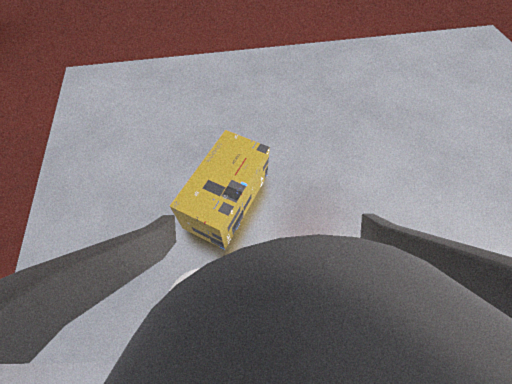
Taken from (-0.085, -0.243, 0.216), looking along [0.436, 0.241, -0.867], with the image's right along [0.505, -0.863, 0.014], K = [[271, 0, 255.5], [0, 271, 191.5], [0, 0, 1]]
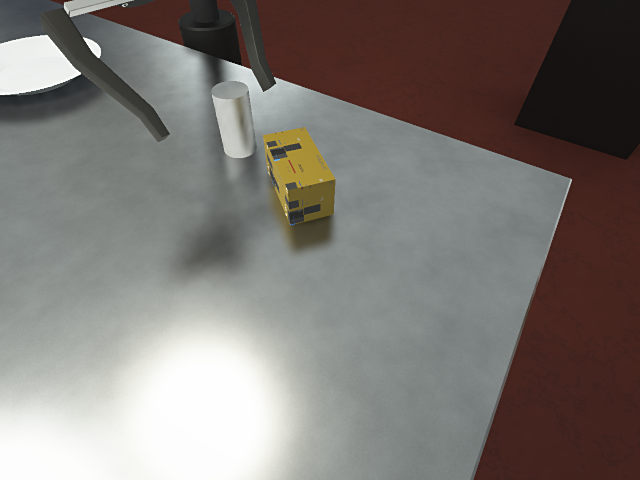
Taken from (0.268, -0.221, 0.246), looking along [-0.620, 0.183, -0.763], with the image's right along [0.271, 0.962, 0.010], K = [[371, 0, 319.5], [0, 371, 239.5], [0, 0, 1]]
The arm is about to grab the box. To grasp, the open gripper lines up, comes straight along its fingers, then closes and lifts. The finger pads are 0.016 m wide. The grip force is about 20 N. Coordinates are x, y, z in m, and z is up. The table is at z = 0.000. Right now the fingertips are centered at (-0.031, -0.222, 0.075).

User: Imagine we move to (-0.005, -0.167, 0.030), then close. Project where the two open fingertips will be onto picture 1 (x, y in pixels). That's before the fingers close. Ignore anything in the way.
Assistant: (155, 191) and (286, 190)

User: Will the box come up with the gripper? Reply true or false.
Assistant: true

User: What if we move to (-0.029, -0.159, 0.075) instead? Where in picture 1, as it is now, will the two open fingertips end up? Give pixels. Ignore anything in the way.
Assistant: (96, 176) and (264, 176)
